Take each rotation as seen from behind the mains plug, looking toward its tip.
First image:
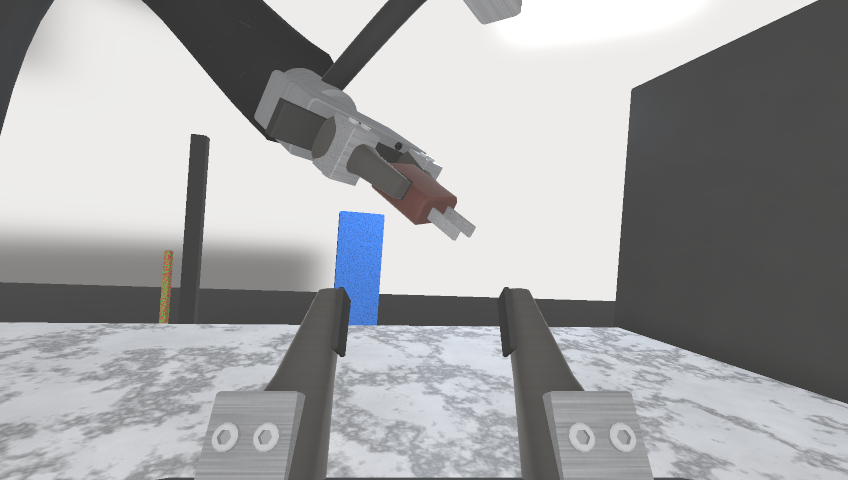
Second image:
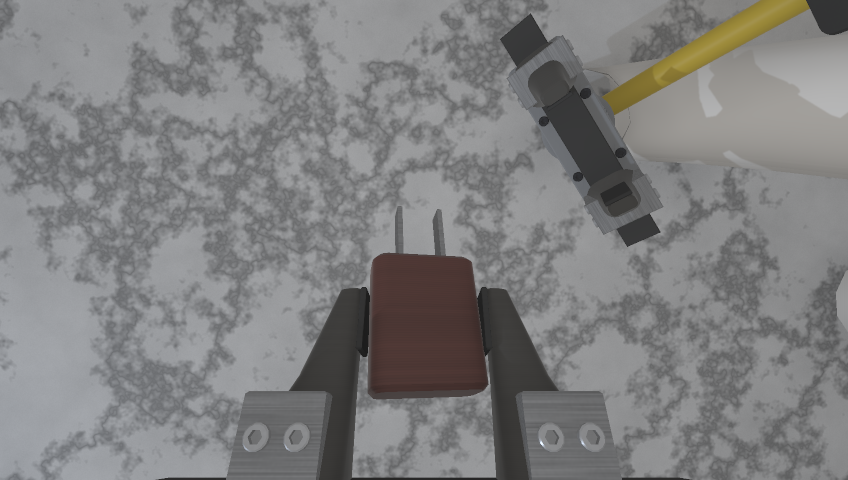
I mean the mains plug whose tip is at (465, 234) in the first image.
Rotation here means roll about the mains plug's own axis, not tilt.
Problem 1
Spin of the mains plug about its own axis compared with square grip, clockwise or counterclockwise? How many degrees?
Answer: 12° clockwise
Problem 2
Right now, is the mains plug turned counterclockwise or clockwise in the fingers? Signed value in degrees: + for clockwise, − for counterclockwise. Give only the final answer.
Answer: +12
